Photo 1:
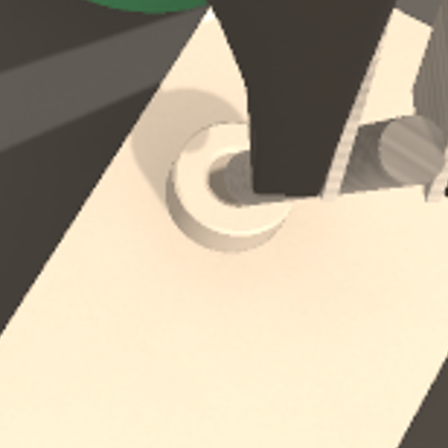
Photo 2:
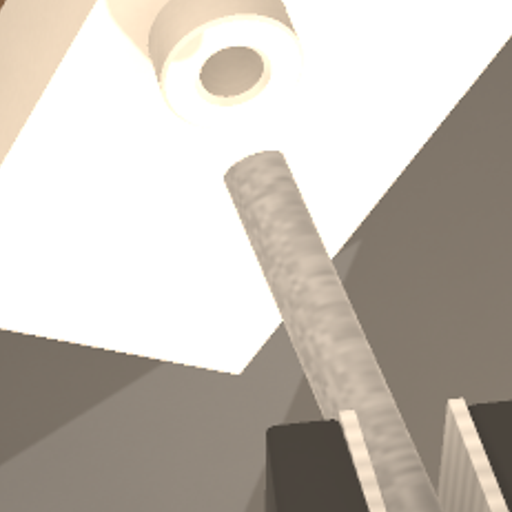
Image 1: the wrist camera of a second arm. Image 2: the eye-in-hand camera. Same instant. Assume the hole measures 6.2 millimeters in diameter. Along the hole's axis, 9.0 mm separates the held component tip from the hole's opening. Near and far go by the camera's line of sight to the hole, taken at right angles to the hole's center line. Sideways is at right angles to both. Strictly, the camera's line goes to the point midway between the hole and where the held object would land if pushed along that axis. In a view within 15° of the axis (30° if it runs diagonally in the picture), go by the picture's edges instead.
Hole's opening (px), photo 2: (233, 76)
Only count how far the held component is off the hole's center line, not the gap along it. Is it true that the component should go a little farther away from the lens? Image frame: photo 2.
No
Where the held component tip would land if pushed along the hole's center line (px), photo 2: (231, 104)
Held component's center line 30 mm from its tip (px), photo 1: (366, 157)
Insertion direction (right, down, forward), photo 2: [-0.19, -0.68, 0.71]
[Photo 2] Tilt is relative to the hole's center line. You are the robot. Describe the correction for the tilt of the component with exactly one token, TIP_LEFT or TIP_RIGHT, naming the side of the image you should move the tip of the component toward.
TIP_RIGHT
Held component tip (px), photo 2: (253, 168)
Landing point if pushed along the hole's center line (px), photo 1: (236, 206)
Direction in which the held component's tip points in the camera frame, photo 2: [-0.33, -0.83, 0.44]
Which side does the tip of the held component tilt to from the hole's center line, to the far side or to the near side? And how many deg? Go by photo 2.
Near side, 19°
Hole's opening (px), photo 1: (236, 176)
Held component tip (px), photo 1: (251, 177)
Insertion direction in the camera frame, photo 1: [0.06, 0.38, 0.92]
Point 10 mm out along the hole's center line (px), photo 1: (253, 142)
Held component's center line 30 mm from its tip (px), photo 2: (386, 472)
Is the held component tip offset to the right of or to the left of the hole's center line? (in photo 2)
Left
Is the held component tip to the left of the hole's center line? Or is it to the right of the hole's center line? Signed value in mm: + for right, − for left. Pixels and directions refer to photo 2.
-1.1
